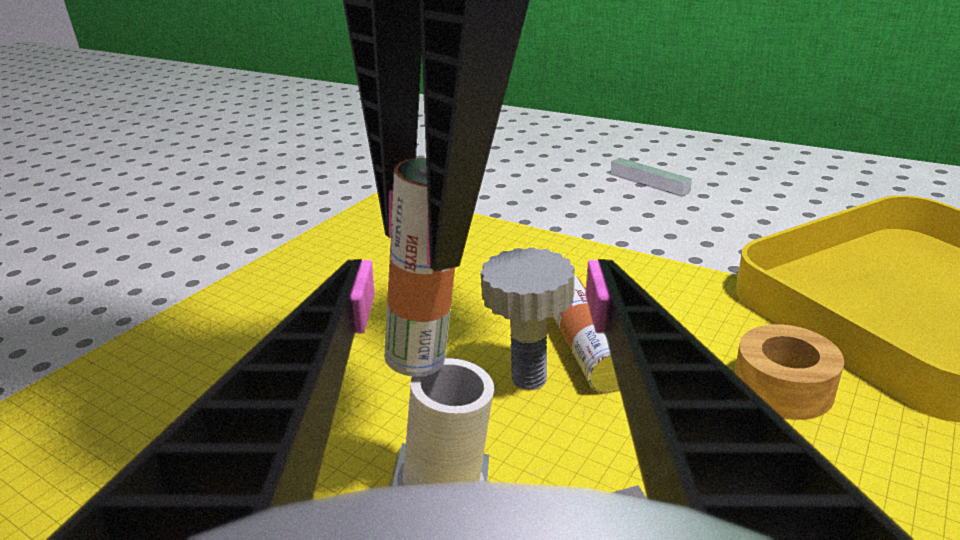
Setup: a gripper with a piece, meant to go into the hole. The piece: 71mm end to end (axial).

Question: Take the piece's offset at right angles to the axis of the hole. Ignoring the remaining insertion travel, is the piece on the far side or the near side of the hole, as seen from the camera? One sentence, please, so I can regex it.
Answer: It is on the far side.
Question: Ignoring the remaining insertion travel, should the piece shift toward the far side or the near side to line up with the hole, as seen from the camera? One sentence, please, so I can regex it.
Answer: It should shift toward the near side.
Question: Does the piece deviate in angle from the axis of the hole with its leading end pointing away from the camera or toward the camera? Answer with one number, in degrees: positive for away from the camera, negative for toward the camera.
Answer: 1
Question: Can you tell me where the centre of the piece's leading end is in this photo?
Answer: x=414, y=357
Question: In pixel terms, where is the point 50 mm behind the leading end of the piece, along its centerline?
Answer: x=425, y=230
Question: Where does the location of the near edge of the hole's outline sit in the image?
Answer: x=451, y=406
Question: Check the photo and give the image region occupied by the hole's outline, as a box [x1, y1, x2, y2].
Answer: [420, 364, 484, 406]
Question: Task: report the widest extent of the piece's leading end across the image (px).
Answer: 61 px
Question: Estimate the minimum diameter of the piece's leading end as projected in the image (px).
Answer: 38 px
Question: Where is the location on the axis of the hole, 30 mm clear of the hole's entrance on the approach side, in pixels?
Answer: x=461, y=311
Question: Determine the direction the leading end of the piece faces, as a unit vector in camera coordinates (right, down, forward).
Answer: [-0.11, 0.85, 0.51]
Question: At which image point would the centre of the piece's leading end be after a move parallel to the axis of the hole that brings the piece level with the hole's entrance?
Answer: x=414, y=363
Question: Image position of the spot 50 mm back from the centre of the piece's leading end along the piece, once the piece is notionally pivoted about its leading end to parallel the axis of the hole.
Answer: x=425, y=229
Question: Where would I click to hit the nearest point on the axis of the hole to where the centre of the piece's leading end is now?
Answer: x=453, y=378
